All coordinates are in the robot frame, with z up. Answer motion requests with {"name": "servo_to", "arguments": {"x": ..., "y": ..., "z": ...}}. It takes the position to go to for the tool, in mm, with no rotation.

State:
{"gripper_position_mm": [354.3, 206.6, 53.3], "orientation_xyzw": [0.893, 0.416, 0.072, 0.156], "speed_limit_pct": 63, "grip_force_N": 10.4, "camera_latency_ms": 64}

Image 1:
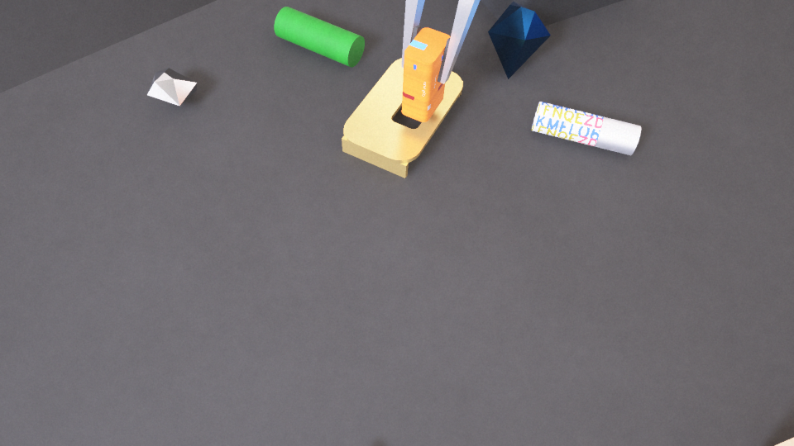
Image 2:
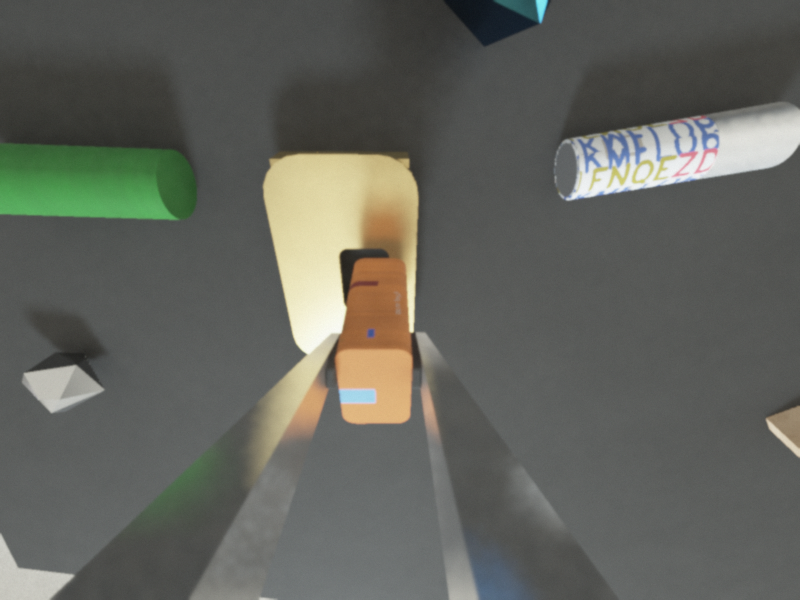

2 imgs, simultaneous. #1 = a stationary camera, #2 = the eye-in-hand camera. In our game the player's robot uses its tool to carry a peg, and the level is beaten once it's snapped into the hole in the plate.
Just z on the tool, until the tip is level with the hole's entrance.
{"name": "servo_to", "arguments": {"x": 354.3, "y": 206.6, "z": 43.9}}
